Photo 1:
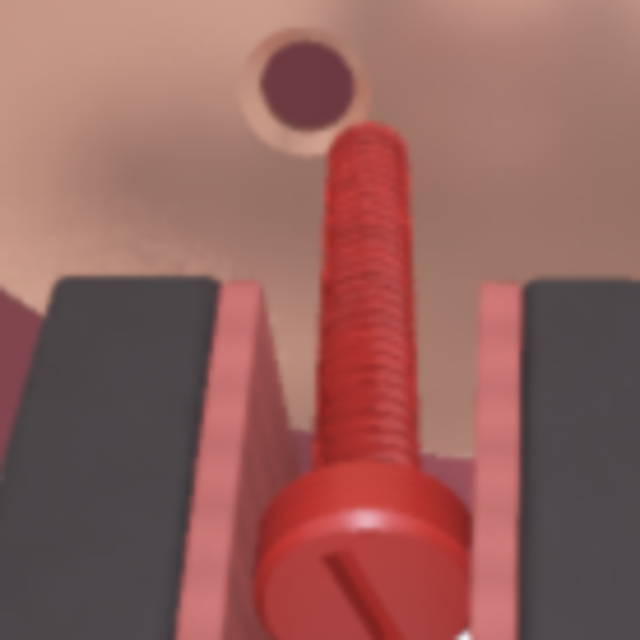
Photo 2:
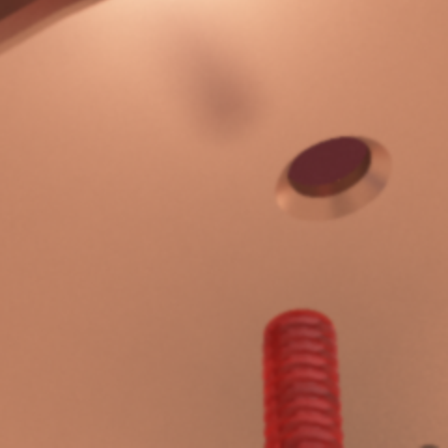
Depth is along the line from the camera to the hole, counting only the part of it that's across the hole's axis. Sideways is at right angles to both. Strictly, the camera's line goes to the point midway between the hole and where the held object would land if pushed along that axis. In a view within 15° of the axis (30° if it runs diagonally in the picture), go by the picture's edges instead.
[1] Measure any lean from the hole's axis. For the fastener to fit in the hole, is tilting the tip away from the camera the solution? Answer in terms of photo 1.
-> Yes
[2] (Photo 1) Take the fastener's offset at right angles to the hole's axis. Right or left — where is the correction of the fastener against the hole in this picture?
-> Left
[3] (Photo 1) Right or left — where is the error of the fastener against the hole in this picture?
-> Right
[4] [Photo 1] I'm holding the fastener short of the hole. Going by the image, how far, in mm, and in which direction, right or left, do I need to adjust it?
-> 5.4 mm, left
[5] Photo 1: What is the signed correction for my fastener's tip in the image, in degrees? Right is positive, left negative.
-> 12°
